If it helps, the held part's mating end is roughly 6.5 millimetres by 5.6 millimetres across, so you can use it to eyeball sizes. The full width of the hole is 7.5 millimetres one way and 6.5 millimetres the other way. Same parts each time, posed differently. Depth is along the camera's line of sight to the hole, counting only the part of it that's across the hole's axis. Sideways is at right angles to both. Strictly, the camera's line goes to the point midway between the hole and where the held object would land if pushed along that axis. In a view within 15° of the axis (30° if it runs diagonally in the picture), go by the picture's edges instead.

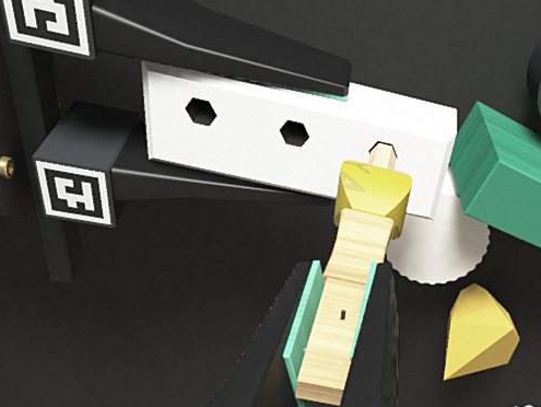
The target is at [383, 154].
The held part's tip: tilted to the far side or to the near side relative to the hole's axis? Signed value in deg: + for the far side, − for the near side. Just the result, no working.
-1
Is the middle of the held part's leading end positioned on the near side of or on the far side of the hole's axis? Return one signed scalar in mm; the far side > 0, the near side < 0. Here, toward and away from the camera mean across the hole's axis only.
-2
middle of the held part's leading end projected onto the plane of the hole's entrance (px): [384, 148]

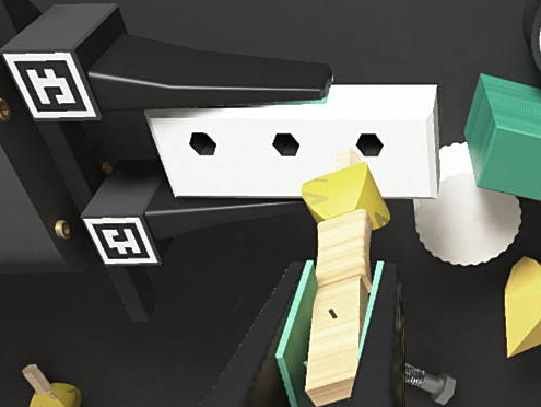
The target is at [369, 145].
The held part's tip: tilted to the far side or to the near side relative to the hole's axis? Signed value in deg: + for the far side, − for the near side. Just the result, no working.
4
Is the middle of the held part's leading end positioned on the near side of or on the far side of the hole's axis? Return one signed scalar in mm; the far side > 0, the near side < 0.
0
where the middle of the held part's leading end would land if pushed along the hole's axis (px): [354, 139]

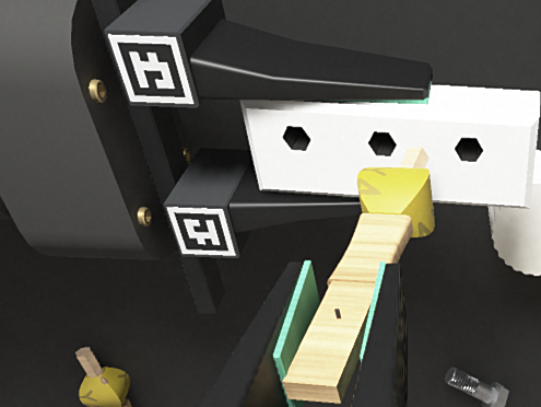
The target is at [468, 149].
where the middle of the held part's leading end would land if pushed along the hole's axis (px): [419, 147]

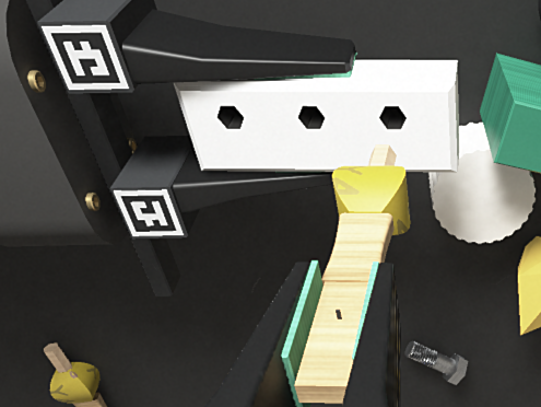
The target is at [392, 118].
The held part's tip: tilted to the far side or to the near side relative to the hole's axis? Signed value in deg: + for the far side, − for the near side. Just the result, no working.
0
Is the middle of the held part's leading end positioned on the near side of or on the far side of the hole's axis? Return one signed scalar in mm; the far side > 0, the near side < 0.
0
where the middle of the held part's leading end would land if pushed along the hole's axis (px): [392, 118]
